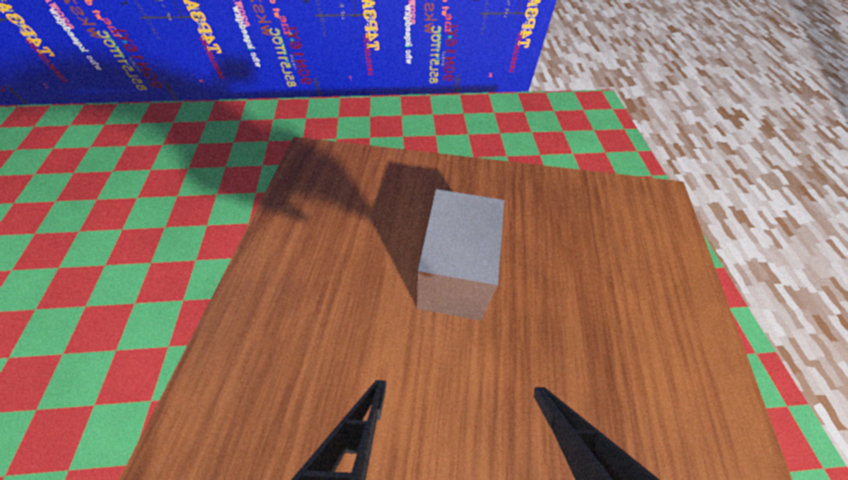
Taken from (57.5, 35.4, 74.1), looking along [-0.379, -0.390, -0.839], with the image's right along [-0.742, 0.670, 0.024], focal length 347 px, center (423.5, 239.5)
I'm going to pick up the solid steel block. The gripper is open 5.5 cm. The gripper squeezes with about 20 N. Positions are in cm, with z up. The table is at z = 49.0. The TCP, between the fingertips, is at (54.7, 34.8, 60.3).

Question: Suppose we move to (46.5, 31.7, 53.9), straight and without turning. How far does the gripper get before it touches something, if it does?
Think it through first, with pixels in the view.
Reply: Path of the gripper's tip: (460, 388) to (504, 279)
Height above the table: 11.3 cm to 4.9 cm
After 9.8 cm, a finger hits the solid steel block at (457, 281).
Answer: About 9.8 cm
